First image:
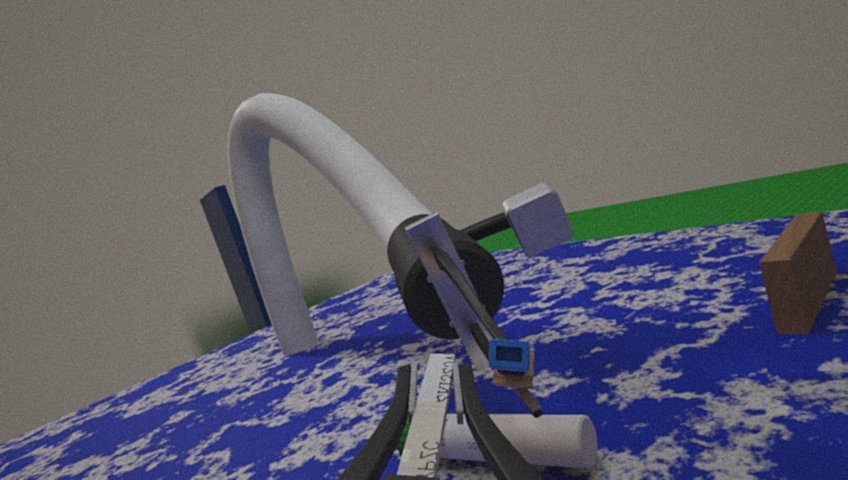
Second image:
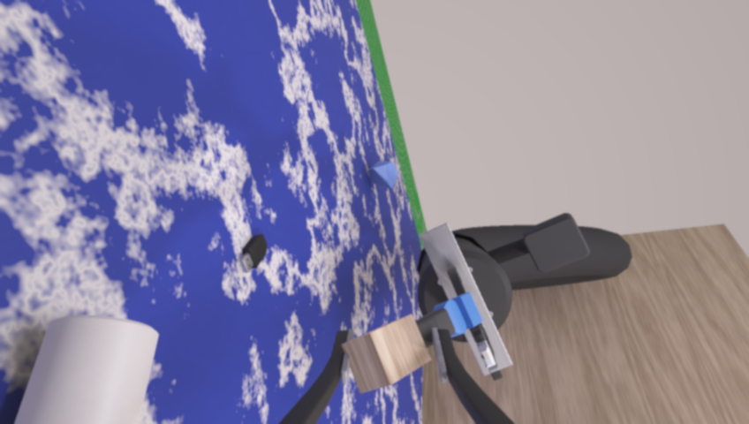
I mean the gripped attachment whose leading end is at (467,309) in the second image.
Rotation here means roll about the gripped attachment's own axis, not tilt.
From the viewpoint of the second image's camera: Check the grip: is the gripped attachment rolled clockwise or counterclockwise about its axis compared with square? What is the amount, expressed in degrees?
Counterclockwise, 28.5°
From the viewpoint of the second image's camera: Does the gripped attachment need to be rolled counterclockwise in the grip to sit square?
No
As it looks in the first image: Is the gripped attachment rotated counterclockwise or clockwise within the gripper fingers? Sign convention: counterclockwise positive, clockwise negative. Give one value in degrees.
-28.5
